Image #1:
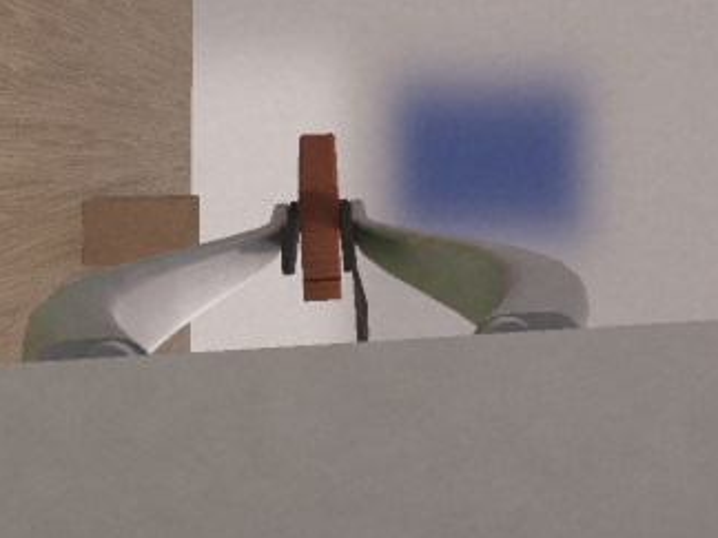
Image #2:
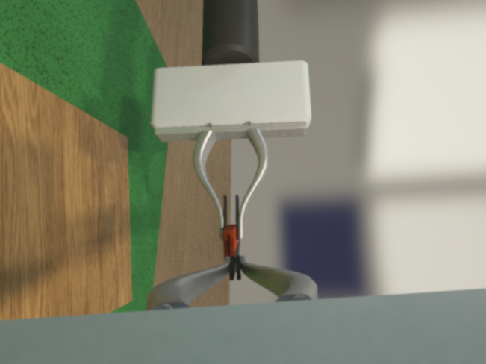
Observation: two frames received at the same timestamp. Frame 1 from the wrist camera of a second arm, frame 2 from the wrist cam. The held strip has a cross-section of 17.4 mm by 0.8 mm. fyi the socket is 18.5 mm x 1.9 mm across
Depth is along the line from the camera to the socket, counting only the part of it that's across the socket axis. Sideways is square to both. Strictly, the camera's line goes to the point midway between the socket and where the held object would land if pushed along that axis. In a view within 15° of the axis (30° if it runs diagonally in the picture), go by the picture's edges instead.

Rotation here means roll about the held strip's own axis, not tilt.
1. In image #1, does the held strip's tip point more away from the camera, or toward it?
Toward
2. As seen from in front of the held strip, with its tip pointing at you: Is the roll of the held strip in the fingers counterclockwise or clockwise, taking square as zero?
Counterclockwise
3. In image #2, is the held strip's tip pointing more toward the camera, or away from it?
Away
